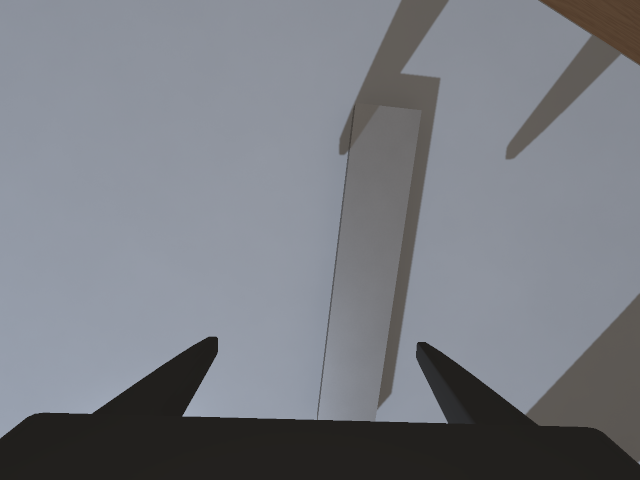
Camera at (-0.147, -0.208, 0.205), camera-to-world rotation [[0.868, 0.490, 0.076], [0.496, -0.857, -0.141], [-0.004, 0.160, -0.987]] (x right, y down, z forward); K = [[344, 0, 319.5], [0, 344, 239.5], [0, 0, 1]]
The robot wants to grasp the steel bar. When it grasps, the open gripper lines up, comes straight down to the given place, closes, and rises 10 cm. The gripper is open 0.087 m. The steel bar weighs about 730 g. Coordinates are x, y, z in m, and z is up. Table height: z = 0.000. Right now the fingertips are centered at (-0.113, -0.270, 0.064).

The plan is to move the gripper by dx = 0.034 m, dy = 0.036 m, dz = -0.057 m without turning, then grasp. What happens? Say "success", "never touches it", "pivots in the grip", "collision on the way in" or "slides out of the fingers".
success

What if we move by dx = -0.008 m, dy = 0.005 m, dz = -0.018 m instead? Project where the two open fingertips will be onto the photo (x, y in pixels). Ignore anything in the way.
(219, 312) and (398, 317)
